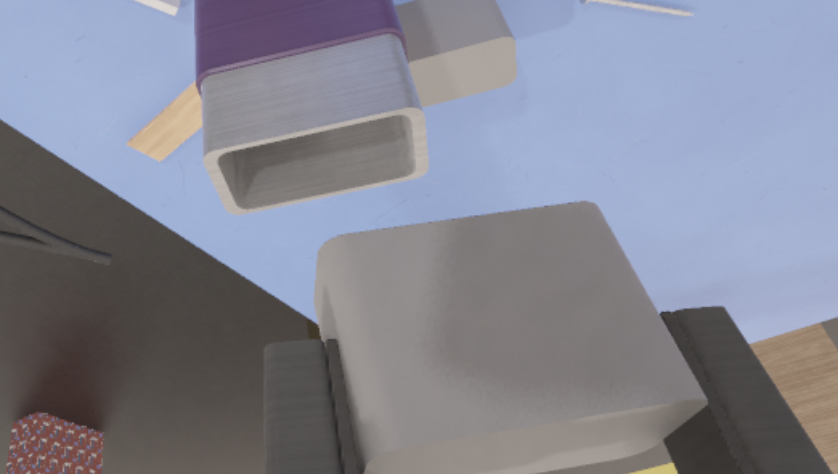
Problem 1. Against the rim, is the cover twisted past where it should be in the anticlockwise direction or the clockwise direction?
clockwise
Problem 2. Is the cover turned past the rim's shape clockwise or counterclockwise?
clockwise
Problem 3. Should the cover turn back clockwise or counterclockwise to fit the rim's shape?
counterclockwise
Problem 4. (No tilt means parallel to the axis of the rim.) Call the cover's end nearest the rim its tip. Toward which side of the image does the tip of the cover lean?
Left
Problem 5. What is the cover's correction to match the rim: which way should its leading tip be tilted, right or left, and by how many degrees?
Right, 4 degrees
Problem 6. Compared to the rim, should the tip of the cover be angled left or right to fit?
Right.
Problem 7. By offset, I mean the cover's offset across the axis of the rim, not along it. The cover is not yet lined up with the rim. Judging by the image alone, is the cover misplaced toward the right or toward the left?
Toward the right
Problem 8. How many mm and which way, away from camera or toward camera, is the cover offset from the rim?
3 mm toward the camera.
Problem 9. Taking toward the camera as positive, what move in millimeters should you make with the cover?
-3 mm
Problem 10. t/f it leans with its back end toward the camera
false
